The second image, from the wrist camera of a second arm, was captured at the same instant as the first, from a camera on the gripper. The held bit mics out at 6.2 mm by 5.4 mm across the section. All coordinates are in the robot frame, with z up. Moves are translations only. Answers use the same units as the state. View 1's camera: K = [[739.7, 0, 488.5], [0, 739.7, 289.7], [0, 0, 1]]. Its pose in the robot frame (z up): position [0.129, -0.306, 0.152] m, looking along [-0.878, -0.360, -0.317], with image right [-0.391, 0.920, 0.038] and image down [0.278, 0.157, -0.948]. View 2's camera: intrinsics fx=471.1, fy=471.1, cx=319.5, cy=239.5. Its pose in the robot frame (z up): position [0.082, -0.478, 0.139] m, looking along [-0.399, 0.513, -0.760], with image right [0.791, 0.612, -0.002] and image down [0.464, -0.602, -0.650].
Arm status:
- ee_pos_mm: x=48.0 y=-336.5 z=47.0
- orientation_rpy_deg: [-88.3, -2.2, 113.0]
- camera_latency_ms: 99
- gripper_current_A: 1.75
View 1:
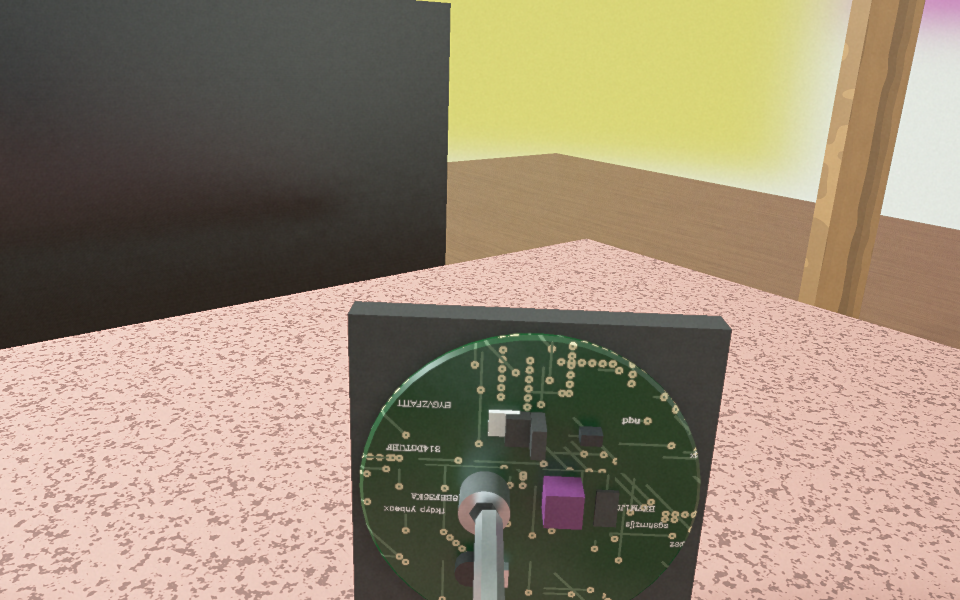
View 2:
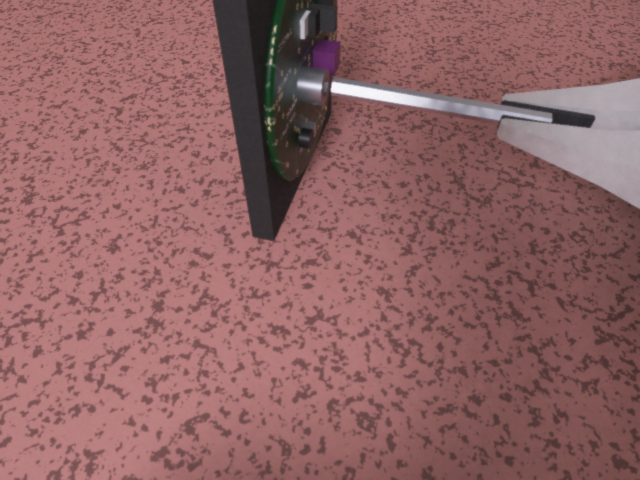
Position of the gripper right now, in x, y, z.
x=48.0 y=-336.5 z=47.0
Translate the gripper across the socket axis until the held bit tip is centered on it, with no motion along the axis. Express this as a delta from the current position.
x=0.4 y=-1.1 z=-0.3
